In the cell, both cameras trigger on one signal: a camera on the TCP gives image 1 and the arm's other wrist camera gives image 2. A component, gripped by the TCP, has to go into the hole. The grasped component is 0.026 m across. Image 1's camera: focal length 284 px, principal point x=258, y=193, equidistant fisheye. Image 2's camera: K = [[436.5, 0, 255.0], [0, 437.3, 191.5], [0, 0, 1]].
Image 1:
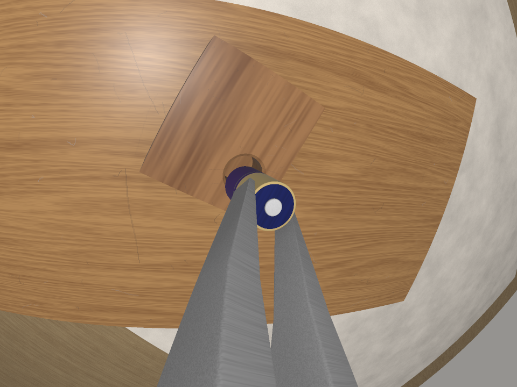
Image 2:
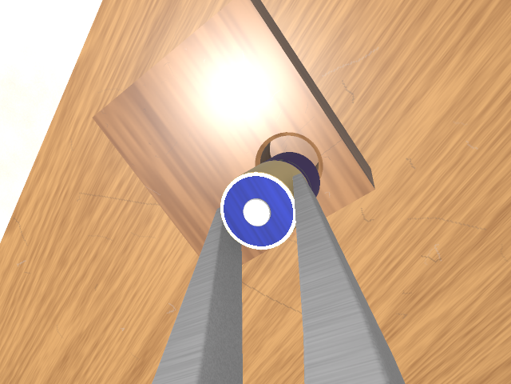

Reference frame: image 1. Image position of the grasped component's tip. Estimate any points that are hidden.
x=244, y=185

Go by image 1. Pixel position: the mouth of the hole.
x=244, y=175

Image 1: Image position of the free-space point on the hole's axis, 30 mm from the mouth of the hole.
x=255, y=190

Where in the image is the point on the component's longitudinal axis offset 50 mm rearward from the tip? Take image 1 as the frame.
x=272, y=207

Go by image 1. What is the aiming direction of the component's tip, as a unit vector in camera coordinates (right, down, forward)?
[-0.33, -0.24, 0.91]

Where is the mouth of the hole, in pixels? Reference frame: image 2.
x=288, y=165

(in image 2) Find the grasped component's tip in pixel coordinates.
x=290, y=182

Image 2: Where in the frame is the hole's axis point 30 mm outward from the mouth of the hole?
x=279, y=187

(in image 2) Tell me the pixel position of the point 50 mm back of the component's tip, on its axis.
x=257, y=211

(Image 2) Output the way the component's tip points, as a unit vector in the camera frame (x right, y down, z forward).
[0.28, -0.21, 0.94]

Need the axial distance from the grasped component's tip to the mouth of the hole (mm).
11 mm

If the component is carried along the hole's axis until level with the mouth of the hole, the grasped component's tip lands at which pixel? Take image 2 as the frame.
x=292, y=174

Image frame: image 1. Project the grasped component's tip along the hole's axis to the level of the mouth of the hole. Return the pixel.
x=240, y=179

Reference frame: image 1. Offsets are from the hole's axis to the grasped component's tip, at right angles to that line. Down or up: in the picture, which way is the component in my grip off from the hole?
down

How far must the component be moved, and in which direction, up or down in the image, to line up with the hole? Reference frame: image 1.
3 mm up

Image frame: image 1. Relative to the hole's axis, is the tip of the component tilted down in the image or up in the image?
down

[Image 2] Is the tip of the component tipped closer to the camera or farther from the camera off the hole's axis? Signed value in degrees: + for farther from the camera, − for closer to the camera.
+4
